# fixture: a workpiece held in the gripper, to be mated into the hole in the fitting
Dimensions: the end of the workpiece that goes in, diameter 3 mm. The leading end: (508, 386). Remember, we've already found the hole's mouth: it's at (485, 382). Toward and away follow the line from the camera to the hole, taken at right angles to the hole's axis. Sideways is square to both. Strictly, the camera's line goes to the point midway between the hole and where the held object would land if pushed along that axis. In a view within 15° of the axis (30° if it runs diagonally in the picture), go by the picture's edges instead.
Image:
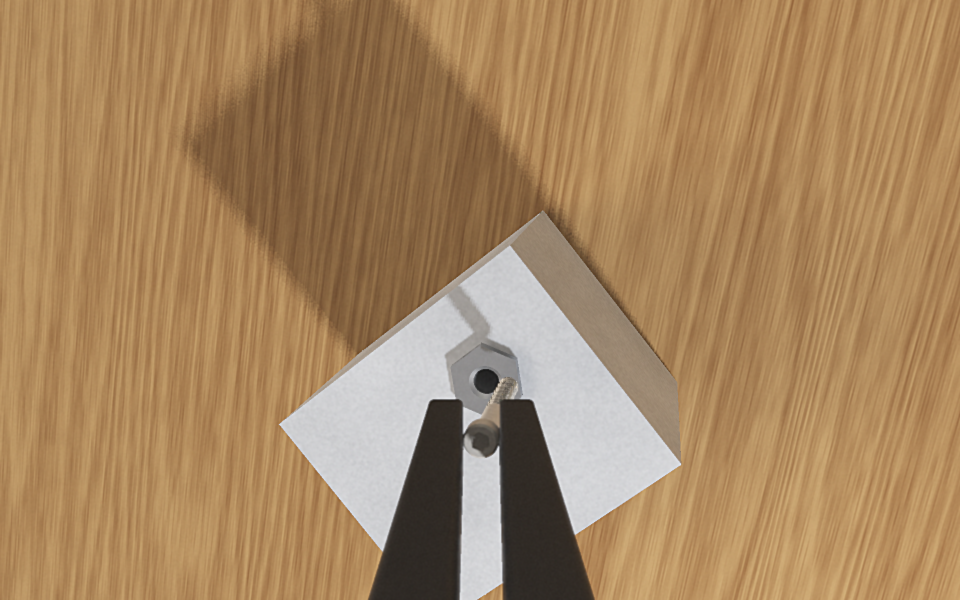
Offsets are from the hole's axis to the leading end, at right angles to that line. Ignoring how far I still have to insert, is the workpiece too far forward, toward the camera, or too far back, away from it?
It's too far forward.
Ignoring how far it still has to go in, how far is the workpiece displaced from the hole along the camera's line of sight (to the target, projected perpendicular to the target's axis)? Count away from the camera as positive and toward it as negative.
-3.1 mm
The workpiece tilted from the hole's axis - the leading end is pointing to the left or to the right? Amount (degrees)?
0.0°
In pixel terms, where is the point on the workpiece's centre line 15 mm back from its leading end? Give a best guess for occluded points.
(492, 417)
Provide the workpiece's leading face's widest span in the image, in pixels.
20
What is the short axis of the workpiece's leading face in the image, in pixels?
19
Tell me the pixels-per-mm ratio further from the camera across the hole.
6.1
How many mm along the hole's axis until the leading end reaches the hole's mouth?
5.1 mm
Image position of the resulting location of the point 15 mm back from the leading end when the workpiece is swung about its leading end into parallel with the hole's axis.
(492, 418)
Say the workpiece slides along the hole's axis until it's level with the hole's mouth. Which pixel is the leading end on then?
(513, 376)
